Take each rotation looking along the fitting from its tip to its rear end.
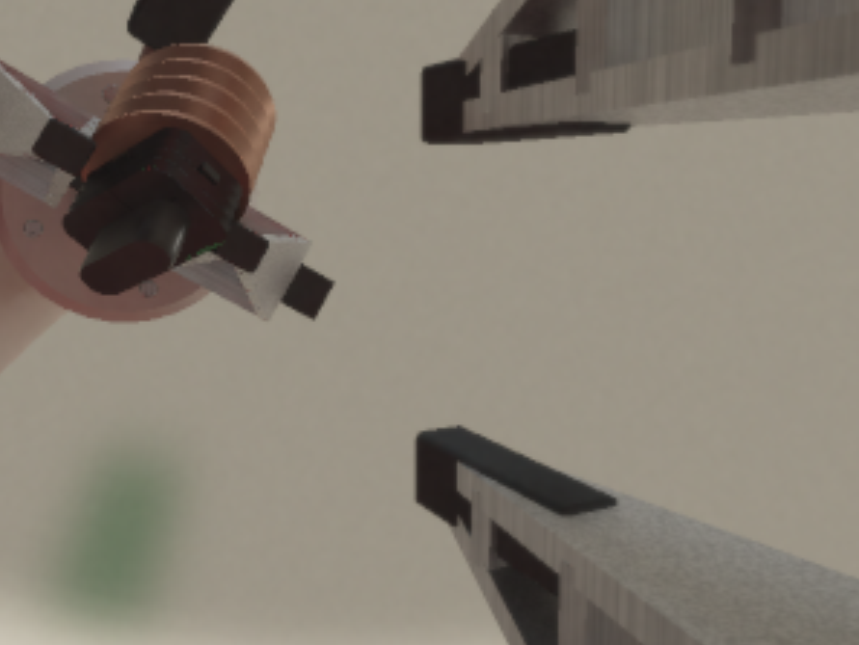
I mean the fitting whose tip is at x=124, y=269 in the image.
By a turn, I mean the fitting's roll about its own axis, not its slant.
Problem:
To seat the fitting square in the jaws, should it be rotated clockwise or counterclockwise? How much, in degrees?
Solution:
19° counterclockwise
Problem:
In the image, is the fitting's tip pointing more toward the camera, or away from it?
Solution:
toward
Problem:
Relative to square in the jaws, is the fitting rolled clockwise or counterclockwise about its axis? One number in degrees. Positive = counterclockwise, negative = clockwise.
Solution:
-19
